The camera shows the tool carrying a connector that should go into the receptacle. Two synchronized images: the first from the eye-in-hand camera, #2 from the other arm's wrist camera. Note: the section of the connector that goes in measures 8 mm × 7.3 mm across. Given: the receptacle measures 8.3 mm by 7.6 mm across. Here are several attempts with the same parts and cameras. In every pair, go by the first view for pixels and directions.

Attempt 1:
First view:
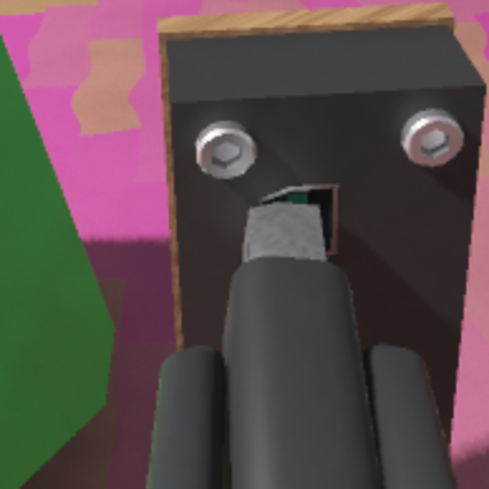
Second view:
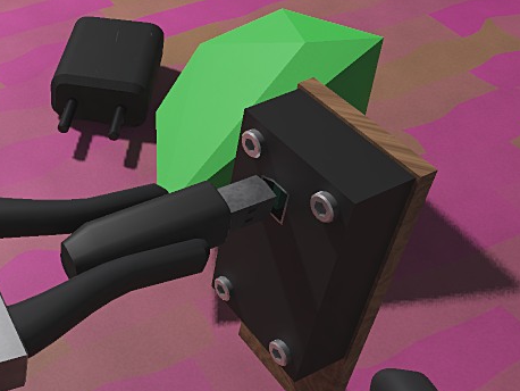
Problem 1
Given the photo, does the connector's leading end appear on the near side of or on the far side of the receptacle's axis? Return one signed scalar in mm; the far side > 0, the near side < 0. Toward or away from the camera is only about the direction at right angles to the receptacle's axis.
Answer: 0.3
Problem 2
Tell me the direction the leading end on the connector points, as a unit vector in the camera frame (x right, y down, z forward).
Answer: [0.01, -0.48, 0.88]

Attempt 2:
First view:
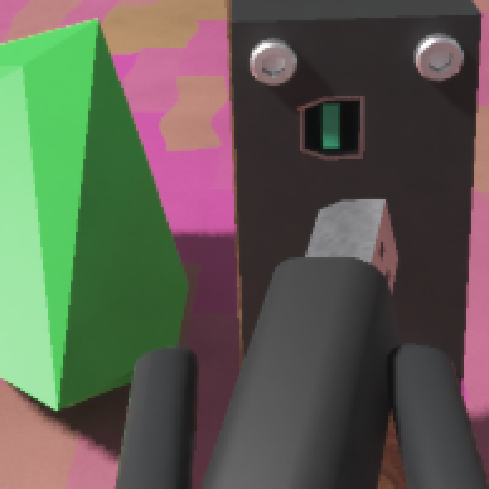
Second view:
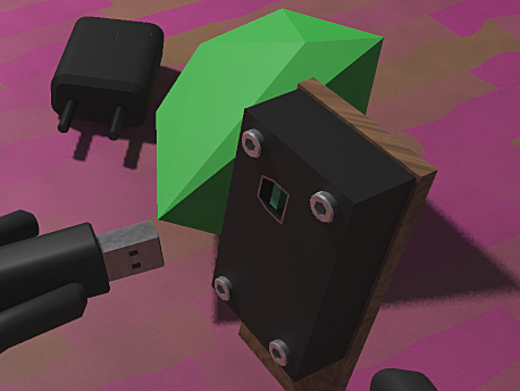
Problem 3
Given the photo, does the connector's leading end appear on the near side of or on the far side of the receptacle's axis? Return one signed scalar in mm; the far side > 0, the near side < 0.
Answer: -2.1
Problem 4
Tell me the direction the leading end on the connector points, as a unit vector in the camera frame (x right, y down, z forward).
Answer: [0.28, -0.50, 0.82]

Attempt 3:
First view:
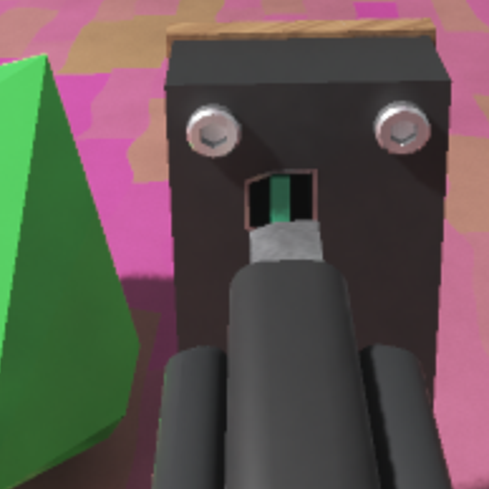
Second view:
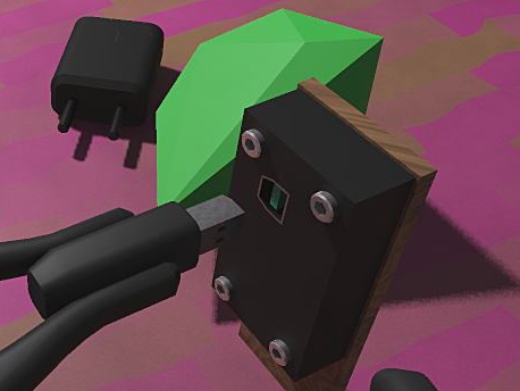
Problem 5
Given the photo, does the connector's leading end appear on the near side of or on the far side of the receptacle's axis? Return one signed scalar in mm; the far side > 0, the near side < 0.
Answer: 0.0
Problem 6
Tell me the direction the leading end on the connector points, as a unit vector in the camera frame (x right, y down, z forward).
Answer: [0.03, -0.35, 0.94]

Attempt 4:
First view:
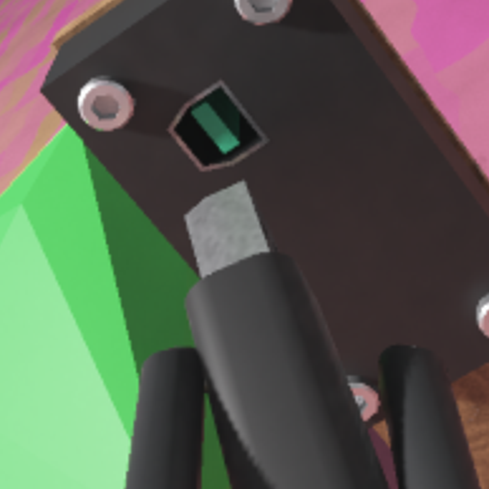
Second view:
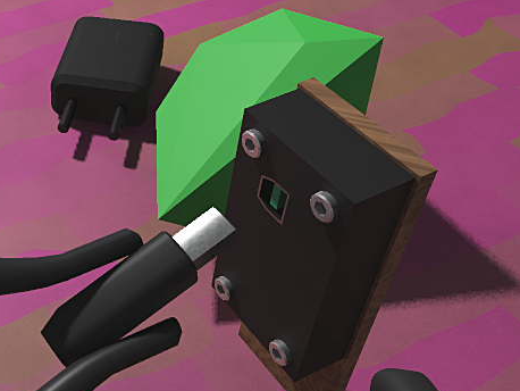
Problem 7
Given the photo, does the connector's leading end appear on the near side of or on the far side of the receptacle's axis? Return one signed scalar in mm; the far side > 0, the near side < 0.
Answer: 5.2
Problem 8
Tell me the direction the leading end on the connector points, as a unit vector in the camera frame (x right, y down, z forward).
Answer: [-0.22, -0.57, 0.79]

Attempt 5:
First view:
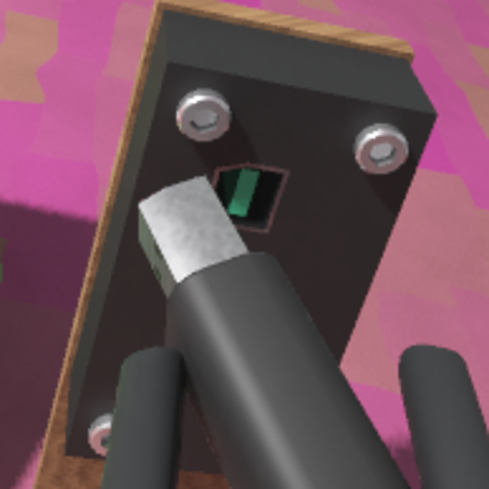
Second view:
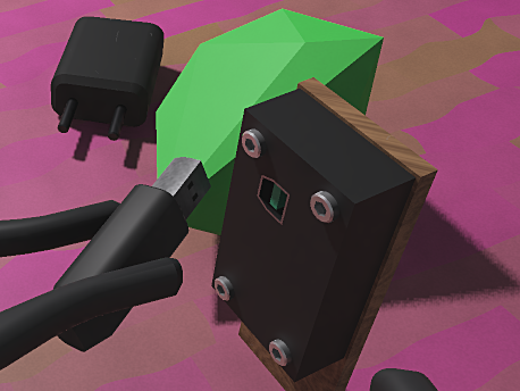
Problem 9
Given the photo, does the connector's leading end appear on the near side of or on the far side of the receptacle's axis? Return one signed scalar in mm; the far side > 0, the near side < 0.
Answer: -8.9
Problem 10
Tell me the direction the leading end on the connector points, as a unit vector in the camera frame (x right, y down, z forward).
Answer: [-0.41, -0.63, 0.65]
